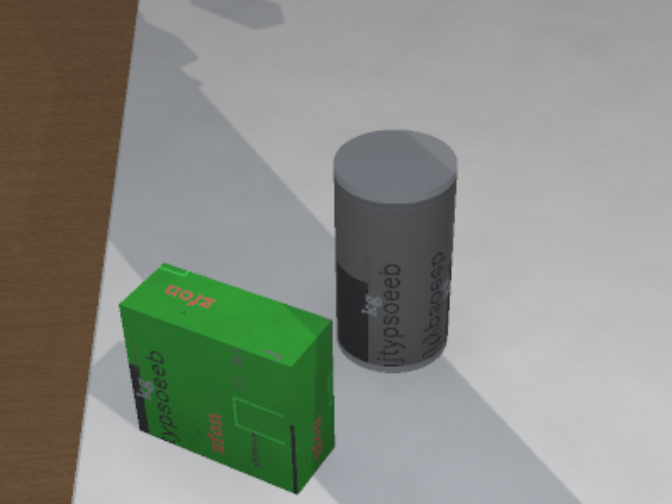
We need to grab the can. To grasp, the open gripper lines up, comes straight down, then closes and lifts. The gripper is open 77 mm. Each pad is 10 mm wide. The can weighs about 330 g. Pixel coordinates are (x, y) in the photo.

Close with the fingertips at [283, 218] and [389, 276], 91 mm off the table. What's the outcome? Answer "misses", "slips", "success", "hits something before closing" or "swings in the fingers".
misses
